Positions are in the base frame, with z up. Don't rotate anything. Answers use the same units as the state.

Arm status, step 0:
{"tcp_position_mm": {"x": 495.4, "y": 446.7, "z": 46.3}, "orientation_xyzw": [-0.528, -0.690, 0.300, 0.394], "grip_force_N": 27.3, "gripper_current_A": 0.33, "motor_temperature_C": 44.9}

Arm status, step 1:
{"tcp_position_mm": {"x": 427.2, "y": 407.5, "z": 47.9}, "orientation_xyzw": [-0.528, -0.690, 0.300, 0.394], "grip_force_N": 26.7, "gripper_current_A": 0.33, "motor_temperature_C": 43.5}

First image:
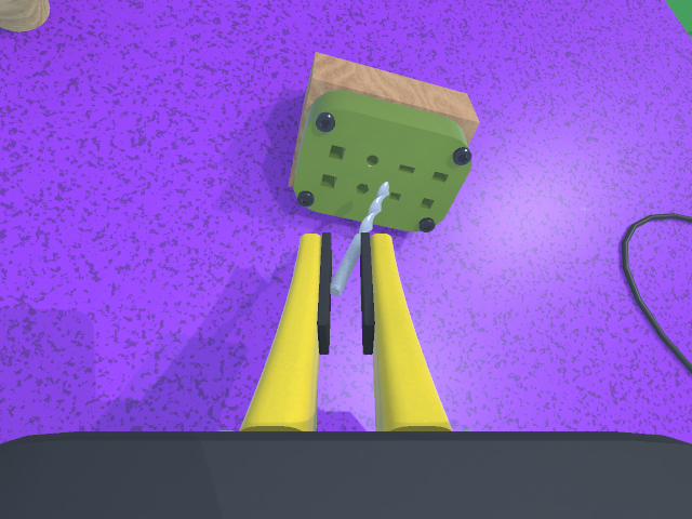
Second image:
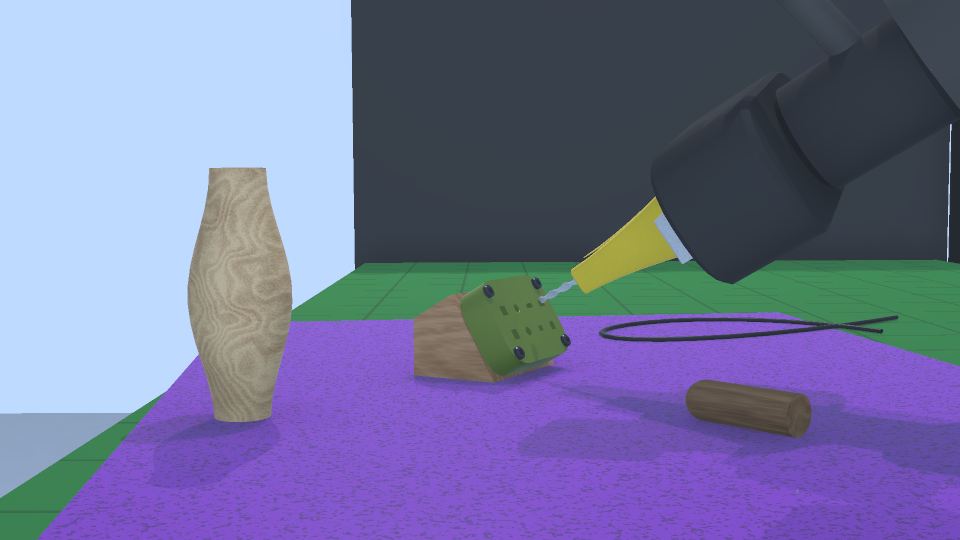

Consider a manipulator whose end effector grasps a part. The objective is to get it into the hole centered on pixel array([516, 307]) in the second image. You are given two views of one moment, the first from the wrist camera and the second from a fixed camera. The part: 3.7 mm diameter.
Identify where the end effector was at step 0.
{"x": 495.4, "y": 446.7, "z": 46.3}
